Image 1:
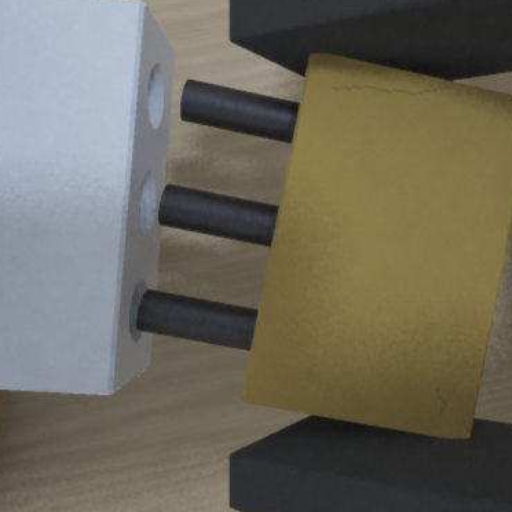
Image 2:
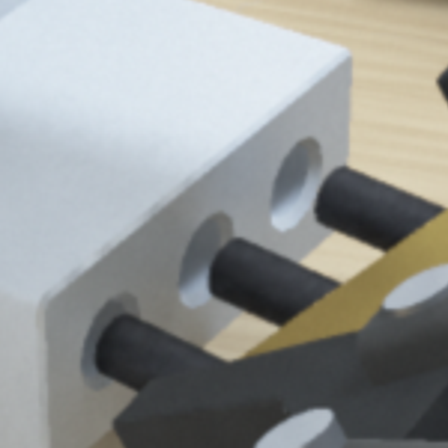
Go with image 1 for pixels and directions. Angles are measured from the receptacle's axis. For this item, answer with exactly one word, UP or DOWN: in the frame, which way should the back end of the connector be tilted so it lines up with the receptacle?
UP
